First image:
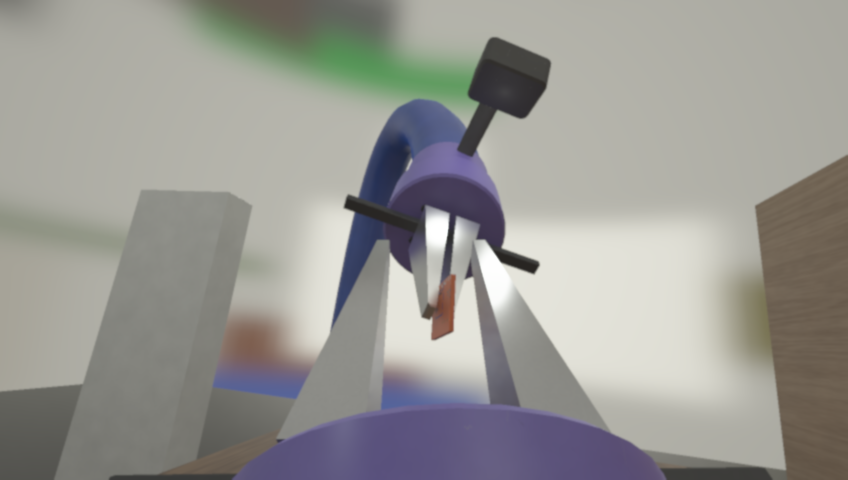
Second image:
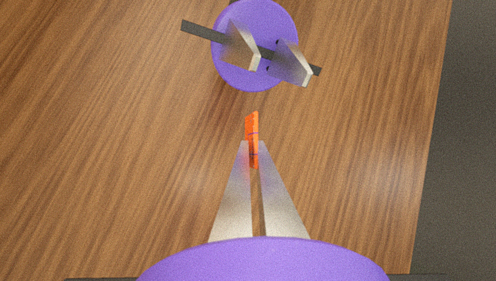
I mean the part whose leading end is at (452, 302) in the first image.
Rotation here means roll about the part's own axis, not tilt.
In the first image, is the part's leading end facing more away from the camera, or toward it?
toward
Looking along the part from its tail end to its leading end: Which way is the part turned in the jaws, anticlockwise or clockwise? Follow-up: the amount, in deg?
12° clockwise
